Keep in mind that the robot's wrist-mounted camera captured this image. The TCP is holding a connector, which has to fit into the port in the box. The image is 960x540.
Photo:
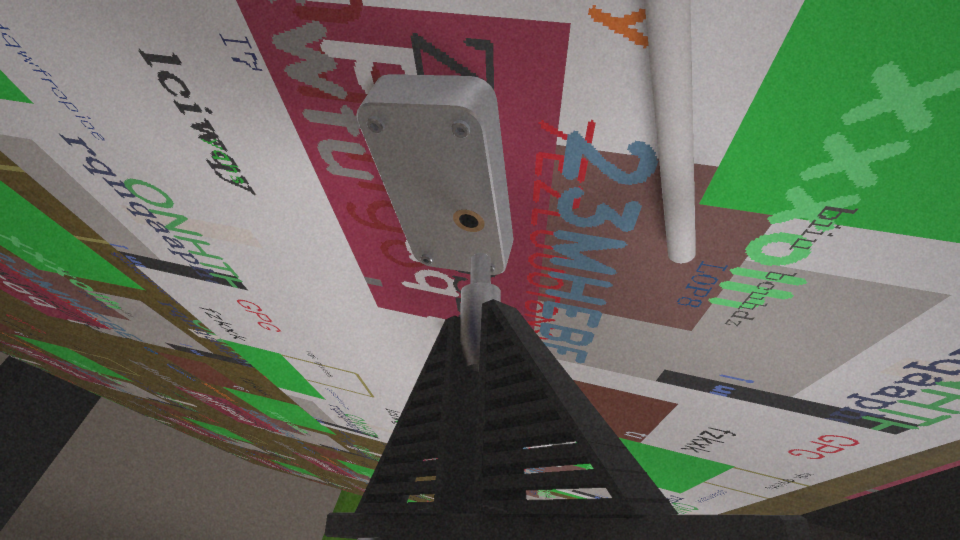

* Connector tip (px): (480, 256)
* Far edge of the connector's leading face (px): (479, 259)
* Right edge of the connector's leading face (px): (487, 256)
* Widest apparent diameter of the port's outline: 20 px
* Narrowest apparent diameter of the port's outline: 13 px
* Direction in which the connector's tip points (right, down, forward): [0.00, -0.88, 0.47]
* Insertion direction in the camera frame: [0.26, -0.80, 0.54]
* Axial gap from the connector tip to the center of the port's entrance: 9.9 mm
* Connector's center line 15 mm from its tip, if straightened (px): (466, 300)
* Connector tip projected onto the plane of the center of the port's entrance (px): (489, 229)

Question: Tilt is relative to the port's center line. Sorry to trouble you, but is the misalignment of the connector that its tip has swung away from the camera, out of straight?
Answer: No

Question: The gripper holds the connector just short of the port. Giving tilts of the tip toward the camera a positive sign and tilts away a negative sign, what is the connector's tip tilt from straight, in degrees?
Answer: +2.7°

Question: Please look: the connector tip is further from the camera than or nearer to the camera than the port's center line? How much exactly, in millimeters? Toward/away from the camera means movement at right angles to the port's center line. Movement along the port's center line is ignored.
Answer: 0.7 mm further

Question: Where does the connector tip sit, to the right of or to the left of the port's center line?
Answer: Right

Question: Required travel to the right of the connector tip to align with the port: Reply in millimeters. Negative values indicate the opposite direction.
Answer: -6.5

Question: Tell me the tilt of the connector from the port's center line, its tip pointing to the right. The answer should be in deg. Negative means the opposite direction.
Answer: -15.7

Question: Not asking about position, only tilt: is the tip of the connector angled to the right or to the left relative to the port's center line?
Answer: Left
